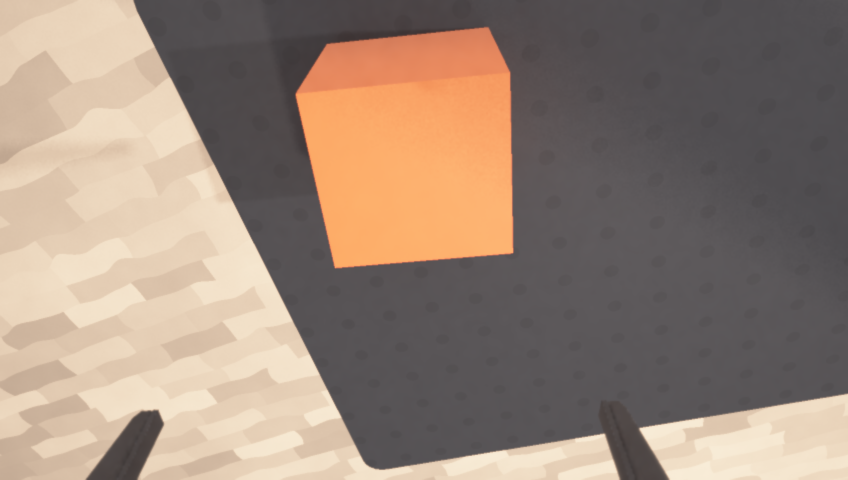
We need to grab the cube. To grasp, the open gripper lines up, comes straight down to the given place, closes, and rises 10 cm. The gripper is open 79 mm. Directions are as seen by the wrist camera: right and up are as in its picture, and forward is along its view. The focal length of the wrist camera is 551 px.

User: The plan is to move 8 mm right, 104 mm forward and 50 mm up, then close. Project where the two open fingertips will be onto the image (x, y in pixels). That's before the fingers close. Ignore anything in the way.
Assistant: (317, 191) and (531, 186)

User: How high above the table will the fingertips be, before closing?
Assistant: 39 mm

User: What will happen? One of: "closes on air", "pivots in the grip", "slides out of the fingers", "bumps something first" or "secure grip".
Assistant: secure grip

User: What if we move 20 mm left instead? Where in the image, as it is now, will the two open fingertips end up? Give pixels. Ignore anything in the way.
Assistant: (52, 416) and (488, 407)

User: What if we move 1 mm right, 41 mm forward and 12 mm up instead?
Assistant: (241, 318) and (551, 312)

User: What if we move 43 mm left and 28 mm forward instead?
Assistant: (34, 377) and (375, 370)

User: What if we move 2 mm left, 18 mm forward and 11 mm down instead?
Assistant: (194, 439) and (565, 432)

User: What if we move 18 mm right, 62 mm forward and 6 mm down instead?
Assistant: (323, 368) and (593, 363)
